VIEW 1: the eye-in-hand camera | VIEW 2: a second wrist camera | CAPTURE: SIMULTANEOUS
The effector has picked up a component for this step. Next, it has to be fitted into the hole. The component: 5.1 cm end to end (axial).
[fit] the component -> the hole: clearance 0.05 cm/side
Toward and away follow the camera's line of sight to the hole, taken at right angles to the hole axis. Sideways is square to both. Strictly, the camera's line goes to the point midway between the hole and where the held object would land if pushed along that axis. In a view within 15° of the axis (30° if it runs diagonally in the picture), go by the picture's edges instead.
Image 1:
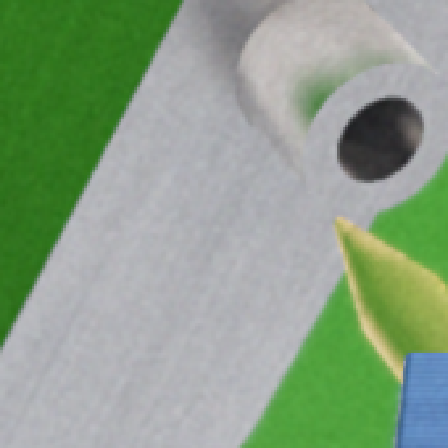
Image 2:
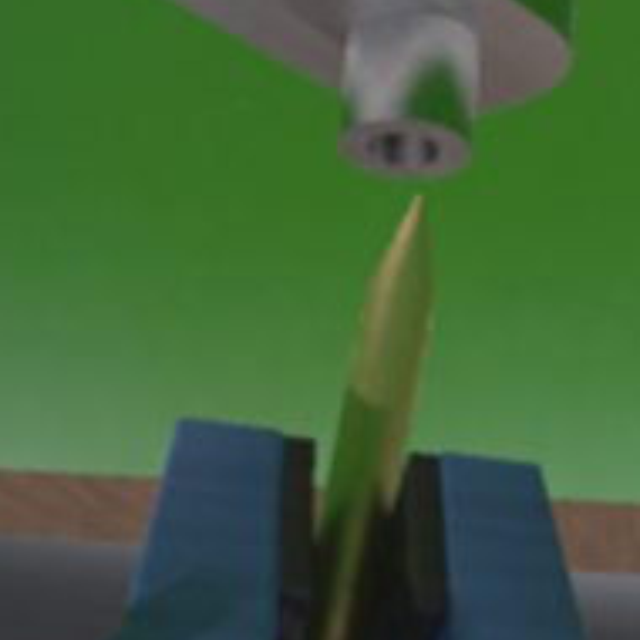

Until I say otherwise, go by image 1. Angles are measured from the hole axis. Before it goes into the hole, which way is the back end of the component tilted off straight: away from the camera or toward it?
The back end is tilted 5° away from the camera.
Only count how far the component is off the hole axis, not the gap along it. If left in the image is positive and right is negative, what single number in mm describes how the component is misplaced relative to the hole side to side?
+6 mm
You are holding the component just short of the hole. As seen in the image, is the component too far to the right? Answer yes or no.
No
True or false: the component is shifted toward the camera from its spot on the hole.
True
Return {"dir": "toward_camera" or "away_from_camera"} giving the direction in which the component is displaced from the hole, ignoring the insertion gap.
{"dir": "toward_camera"}
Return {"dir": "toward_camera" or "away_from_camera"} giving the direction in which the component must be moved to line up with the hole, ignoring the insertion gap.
{"dir": "away_from_camera"}
